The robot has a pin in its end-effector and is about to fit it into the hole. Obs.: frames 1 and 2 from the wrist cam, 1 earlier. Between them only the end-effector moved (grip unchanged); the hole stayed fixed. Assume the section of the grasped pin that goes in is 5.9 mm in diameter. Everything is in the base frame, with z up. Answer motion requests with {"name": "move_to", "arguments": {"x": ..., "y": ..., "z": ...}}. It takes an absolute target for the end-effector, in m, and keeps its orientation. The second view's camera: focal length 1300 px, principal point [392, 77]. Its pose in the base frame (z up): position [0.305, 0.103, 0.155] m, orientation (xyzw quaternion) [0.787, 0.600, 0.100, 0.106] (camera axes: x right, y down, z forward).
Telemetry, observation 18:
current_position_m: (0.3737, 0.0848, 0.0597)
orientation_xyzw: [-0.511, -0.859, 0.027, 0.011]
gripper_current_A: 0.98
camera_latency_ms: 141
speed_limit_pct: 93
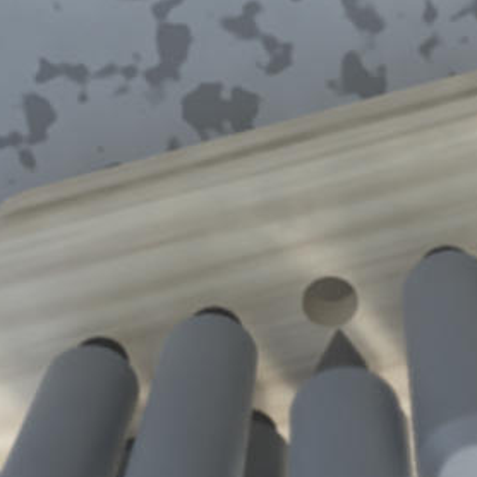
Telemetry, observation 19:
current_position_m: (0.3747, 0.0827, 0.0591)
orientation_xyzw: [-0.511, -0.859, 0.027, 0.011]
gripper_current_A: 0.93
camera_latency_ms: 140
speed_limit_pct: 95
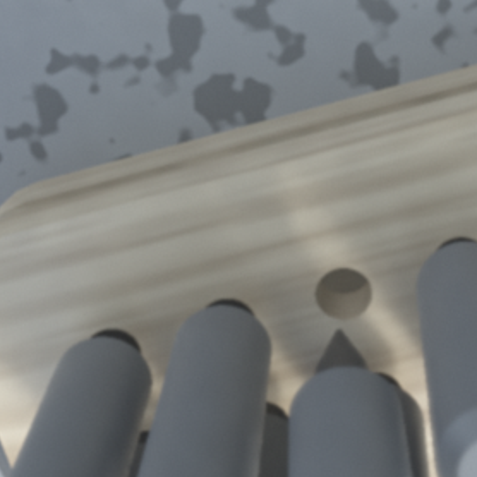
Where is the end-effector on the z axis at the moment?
0.0591
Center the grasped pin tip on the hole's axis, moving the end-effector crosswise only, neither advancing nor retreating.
{"name": "move_to", "arguments": {"x": 0.3753, "y": 0.0831, "z": 0.0591}}
